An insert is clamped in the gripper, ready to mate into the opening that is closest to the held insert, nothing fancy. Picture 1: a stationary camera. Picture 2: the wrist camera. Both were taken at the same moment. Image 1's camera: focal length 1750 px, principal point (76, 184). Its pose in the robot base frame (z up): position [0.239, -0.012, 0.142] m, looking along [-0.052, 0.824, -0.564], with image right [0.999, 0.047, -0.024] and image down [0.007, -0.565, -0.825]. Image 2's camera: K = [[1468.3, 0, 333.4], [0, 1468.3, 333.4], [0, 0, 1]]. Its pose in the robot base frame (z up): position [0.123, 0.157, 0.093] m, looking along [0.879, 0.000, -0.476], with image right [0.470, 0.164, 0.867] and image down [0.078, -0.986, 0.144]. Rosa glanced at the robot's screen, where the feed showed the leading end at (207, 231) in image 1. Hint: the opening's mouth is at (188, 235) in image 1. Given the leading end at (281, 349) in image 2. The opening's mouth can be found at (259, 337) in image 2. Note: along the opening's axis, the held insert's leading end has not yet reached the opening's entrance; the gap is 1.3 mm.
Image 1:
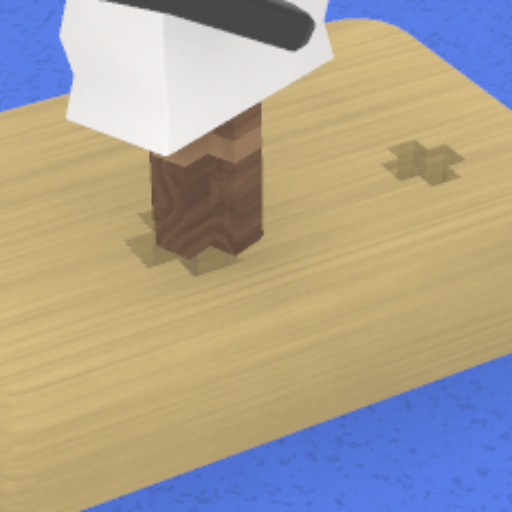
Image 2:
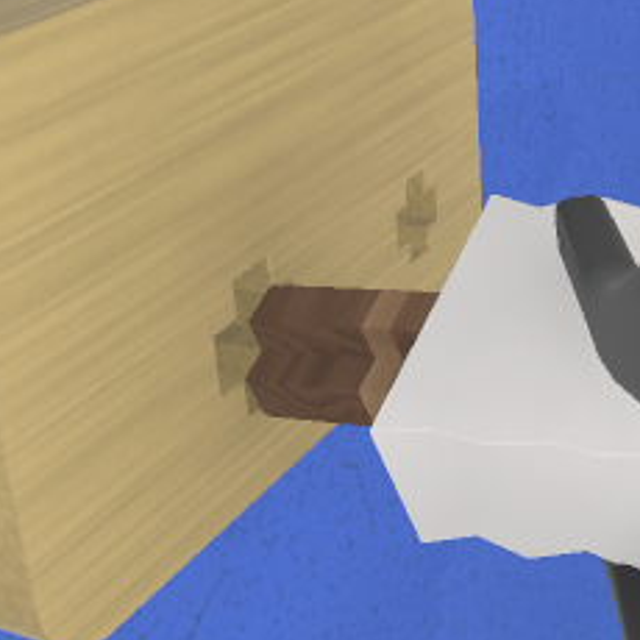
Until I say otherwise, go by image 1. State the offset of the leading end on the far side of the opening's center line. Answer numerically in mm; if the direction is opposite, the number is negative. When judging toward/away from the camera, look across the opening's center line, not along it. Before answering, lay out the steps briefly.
Image 1: leading end at (207, 231), opening at (188, 235)
Image 2: leading end at (281, 349), opening at (259, 337)
Let g be the gap along the axis, d the offset away from image 1's camera, and s the offset to the right in image 1
s ≈ 2.2 mm
In image 1 it looks 0.5 mm out along the axis: 0.81 g + 0.59 d = 0.5
In image 2 it looks 0.9 mm across the axis (down is positive): -1.0 d + 0.01 s = 0.9
Solving: g = 1.3 mm, d = -0.9 mm
Answer: -0.9
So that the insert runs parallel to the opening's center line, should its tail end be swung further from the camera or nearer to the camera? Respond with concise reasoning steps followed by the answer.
Leading end at (207, 231)
20 mm back along its center line: (202, 77)
If it were straight, that would be at (210, 84)
The difference has a component of 7.8 px further from the camera
At about 4.66 px/mm, that's 7.8 / 4.66 = 1.7 mm
Its tail end leans asin(1.7 / 20) = 5° that way, so its leading end points nearer to the camera
Answer: Nearer
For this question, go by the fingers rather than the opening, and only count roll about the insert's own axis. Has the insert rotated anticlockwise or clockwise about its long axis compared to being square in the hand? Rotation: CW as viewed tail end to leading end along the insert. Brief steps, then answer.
Across its leading end, its midline runs from (168, 215) to (248, 247)
Square in the fingers, that would run from (182, 209) to (233, 254)
So it's rolled about 21° anticlockwise
Answer: Anticlockwise
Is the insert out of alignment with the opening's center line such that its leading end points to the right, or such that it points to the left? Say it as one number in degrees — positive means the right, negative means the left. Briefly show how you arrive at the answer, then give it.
Leading end at (207, 231)
20 mm back along its center line: (202, 77)
If it were straight, that would be at (210, 84)
The difference has a component of 8.5 px to the left
At about 9.06 px/mm, that's 8.5 / 9.06 = 0.9 mm
Its tail end leans asin(0.9 / 20) = 3° that way, so its leading end points to the right
Answer: 3
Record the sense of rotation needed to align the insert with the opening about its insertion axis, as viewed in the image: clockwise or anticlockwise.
clockwise
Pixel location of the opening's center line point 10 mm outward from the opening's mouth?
(189, 165)
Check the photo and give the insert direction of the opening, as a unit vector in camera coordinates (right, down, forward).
[0.02, 0.83, 0.56]
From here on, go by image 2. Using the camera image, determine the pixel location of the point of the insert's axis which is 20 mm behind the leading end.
(470, 363)
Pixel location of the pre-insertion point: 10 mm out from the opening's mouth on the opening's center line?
(352, 352)
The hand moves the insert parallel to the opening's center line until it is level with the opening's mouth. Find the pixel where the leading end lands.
(269, 347)
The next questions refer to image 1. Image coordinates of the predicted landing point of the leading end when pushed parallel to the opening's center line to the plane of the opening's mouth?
(207, 240)
